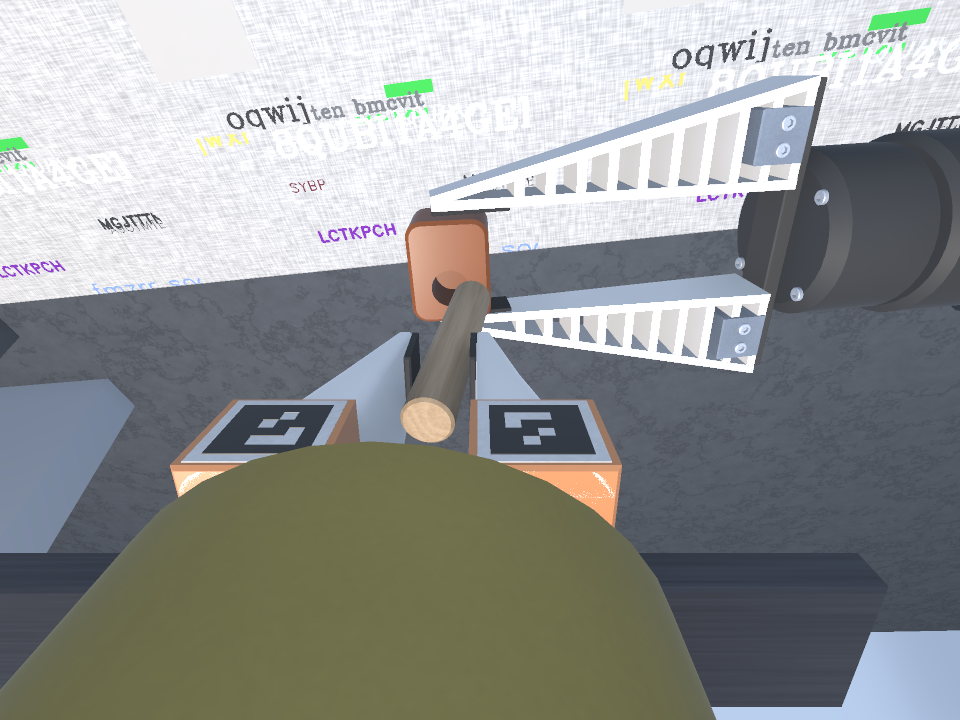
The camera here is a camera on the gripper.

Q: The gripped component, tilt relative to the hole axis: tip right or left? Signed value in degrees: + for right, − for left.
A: 7
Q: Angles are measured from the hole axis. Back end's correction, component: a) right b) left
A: a
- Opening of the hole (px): (450, 288)
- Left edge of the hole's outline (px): (431, 287)
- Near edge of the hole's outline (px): (452, 270)
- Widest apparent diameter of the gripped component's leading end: 32 px
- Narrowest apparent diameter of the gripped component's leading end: 29 px
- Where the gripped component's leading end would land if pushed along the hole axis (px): (472, 296)
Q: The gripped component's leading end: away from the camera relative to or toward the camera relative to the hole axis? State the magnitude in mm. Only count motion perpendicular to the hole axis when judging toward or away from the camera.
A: Away, 2.0 mm
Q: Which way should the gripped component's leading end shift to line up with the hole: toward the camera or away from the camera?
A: Toward
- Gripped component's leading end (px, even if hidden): (472, 297)
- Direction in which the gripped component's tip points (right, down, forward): [0.13, -0.49, 0.86]
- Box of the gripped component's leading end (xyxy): [456, 282, 488, 311]
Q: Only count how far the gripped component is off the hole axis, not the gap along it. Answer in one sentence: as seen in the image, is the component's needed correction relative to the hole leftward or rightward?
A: Its needed correction is leftward.
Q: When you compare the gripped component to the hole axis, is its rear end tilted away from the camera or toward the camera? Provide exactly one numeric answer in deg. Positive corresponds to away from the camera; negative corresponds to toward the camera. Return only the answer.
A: 2
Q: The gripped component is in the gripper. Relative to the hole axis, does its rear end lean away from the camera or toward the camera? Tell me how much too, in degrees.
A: Away, 2°
